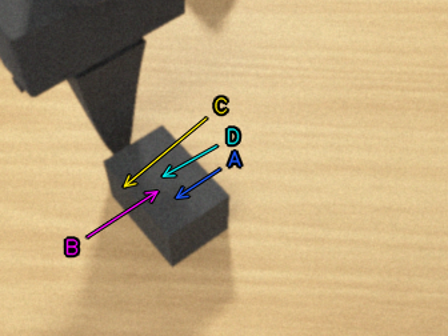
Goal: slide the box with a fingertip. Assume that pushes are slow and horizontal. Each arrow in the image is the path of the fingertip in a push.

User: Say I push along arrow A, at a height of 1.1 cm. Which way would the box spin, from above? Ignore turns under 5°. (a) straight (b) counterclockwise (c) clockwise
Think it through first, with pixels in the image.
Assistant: The push goes from [219, 169] to [176, 197].
In the image, it goes mostly left.
The center of mass is at [167, 195]. Projected to the push's height, it's at [168, 204].
The push's line passes through the center of mass.
Pushing left, through the center of mass, slides it with almost no turn.
Answer: a
